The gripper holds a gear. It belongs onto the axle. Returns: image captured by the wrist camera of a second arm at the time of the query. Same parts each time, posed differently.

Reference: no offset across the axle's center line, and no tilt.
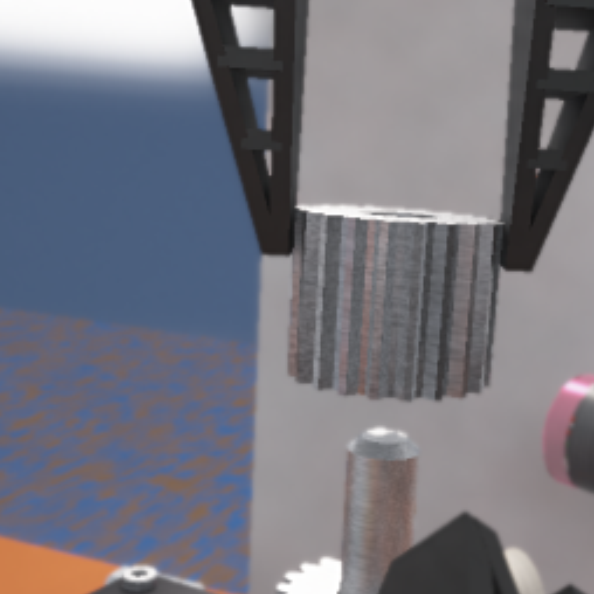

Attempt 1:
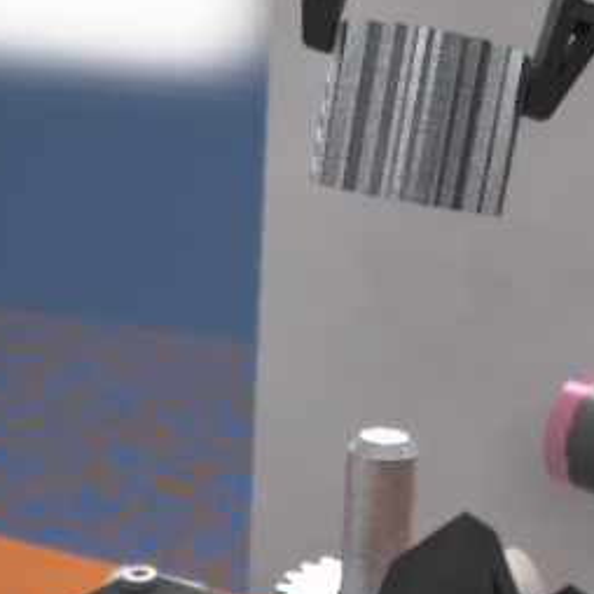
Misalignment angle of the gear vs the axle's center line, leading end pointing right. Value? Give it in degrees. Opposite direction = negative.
-6.2

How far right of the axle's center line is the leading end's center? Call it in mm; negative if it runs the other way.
0.8

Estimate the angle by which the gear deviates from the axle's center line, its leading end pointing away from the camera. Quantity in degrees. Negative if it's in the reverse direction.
-0.4

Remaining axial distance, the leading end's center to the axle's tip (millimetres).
31.5 mm

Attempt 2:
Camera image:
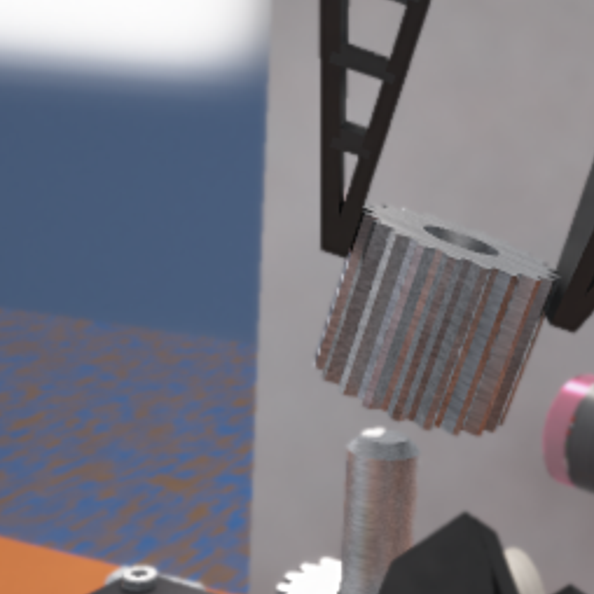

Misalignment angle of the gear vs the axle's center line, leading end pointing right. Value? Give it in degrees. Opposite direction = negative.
-14.8

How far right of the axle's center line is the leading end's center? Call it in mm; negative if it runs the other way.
2.8

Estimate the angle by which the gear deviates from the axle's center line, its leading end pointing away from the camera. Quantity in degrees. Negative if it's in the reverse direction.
5.9

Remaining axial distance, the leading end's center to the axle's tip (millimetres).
6.5 mm

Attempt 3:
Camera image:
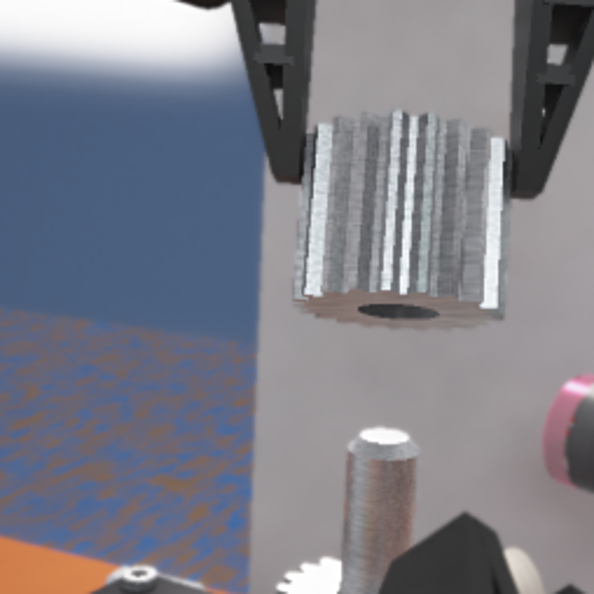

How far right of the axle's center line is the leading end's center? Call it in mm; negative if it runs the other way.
0.7

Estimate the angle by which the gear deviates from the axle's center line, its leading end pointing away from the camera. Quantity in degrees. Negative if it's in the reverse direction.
-19.6

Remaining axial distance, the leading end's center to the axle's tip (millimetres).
17.8 mm
